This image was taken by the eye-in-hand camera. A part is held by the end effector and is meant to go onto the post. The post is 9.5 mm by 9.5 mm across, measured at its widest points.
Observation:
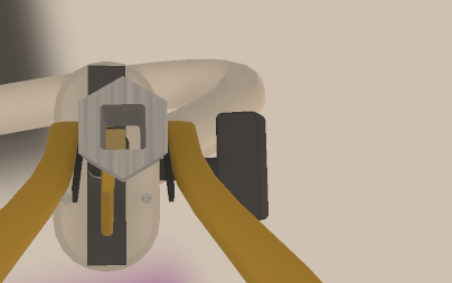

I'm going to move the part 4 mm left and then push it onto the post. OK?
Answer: Yes. It's already straight, so go ahead.
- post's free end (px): [109, 145]
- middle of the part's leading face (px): [123, 143]
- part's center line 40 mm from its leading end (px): [122, 129]
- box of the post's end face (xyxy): [93, 129, 125, 161]
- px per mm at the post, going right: 3.4
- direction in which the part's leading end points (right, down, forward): [-0.02, 0.13, 0.99]
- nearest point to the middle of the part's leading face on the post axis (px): [109, 143]
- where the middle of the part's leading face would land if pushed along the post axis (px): [122, 144]
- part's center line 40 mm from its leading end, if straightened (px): [128, 129]
